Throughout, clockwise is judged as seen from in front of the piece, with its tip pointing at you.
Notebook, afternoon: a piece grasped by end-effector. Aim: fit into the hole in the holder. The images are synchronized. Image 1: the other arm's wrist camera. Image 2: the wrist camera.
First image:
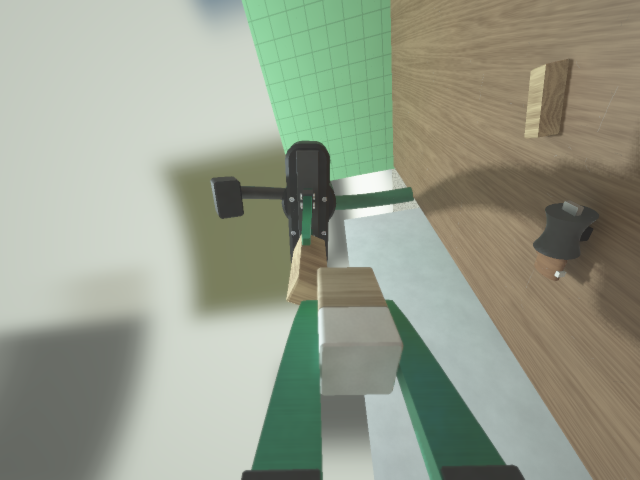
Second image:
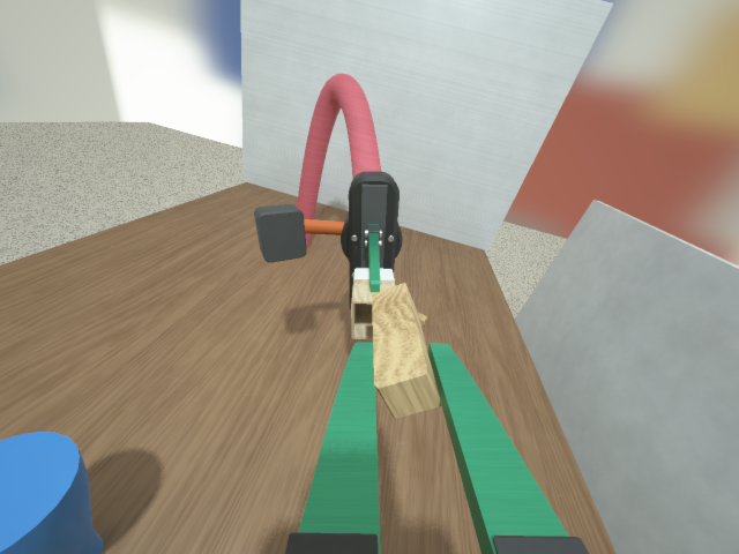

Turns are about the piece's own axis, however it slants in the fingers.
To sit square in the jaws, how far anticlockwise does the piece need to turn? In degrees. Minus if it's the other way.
+24
